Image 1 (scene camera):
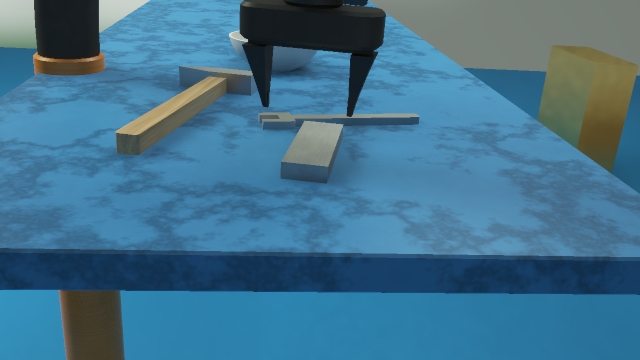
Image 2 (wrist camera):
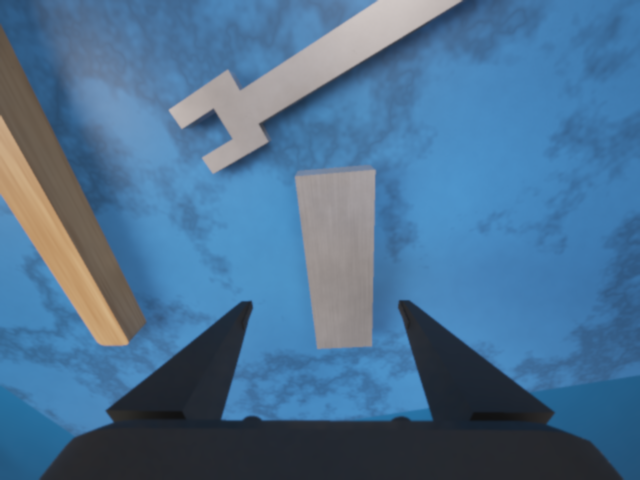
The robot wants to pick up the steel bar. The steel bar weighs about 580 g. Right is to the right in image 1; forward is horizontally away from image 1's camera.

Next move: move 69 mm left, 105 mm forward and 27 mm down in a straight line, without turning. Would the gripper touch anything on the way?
No.
